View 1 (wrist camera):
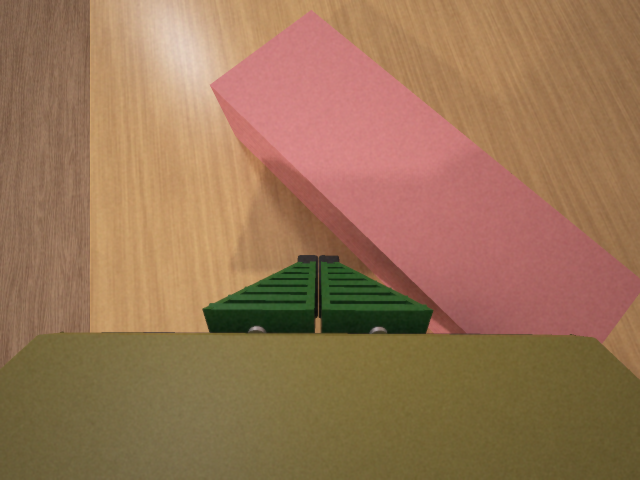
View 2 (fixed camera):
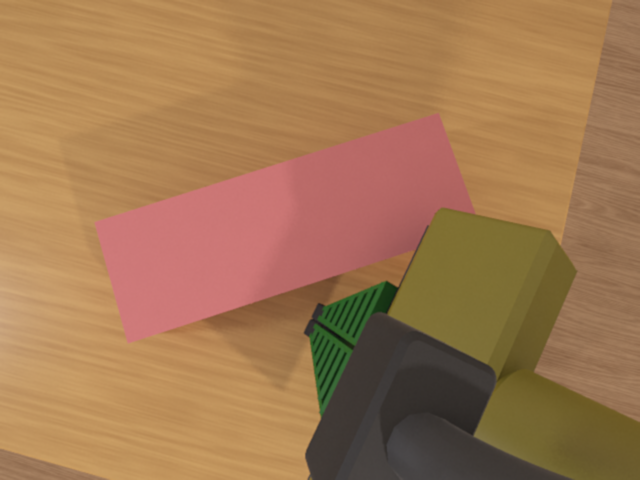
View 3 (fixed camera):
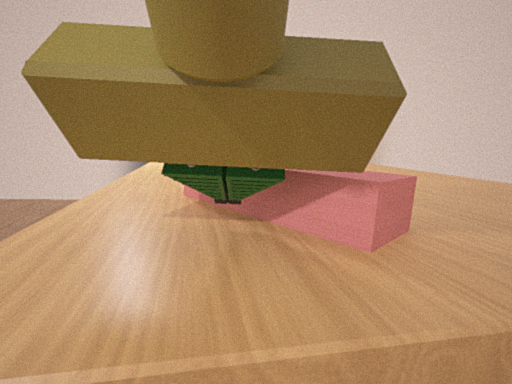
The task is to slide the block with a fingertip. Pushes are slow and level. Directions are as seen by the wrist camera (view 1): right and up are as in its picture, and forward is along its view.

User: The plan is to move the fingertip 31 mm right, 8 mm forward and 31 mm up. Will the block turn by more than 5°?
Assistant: No.

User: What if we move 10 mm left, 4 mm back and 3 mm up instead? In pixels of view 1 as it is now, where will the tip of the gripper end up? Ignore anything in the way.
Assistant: [295, 263]

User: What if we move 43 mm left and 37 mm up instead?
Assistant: [225, 188]

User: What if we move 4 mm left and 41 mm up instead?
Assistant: [309, 180]
